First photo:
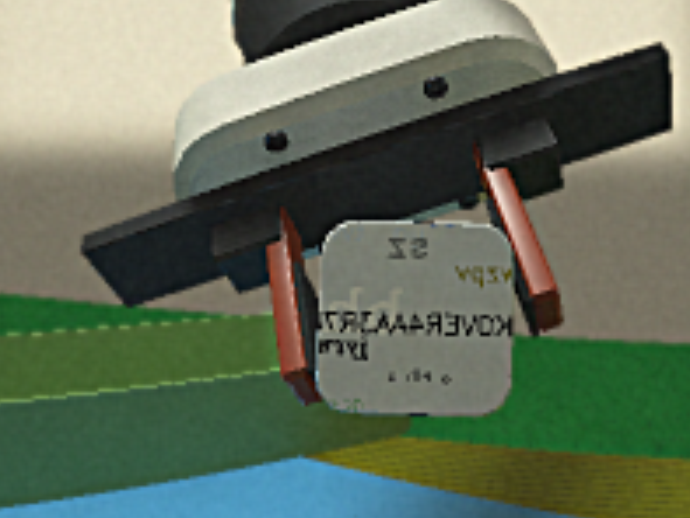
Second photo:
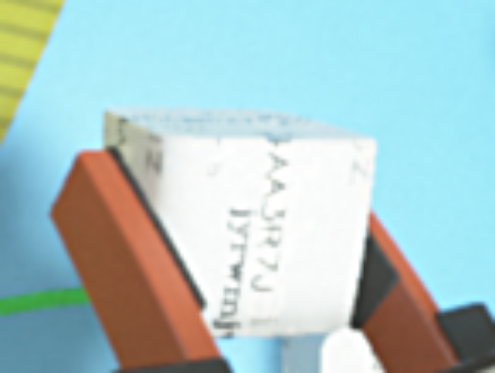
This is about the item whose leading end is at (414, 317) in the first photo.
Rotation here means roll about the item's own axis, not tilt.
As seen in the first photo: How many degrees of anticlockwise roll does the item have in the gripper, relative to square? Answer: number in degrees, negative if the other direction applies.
-19
